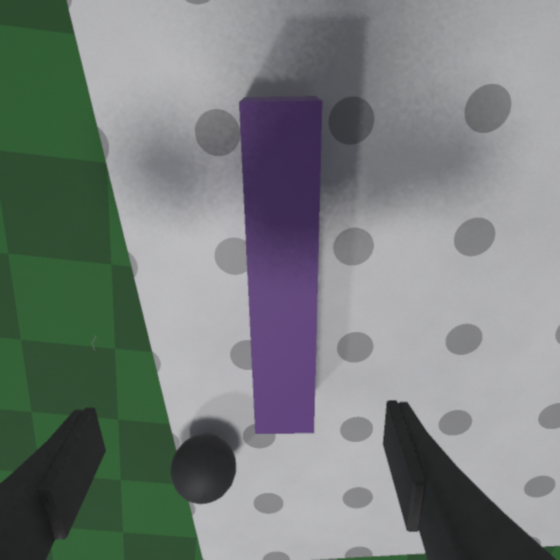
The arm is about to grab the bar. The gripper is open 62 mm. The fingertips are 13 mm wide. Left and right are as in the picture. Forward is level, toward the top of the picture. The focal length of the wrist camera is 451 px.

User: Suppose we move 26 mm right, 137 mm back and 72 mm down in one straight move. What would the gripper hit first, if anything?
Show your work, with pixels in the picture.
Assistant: Path of the gripper's tip: (242, 425) to (315, 533)
Height above the table: 100 mm to 28 mm
Nothing is in the way.
Answer: Nothing
